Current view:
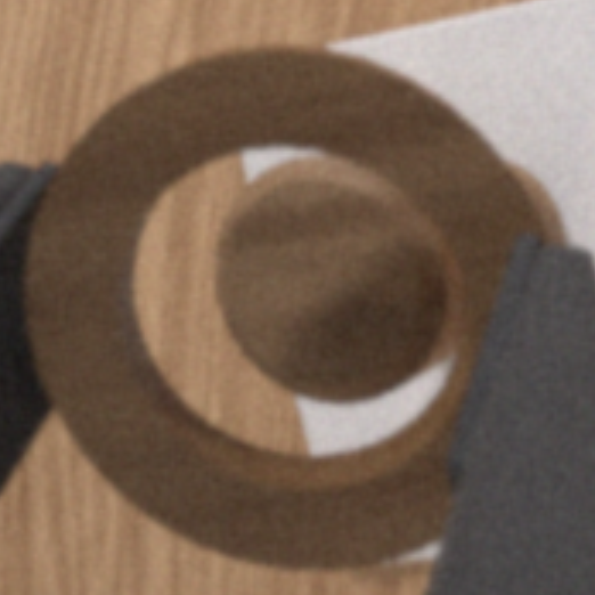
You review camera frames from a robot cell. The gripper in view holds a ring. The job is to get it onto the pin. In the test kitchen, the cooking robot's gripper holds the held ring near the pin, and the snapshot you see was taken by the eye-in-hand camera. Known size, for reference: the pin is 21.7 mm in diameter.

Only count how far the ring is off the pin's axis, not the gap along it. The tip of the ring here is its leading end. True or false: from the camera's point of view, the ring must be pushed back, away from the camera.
True
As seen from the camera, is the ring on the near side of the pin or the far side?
near
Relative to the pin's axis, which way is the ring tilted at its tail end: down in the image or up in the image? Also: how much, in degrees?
Down, 13°
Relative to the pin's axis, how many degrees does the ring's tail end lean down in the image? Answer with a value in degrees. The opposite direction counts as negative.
13
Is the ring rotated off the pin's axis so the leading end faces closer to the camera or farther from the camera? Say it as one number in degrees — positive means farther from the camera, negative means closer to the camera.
16
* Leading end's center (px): [298, 300]
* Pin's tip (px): [317, 283]
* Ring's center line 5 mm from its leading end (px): [295, 317]
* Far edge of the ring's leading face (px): [71, 372]
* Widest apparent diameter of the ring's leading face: 515 px
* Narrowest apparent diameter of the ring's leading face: 473 px
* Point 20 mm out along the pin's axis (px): [213, 309]
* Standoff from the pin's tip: 7.3 mm
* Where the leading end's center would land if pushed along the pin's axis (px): [331, 291]
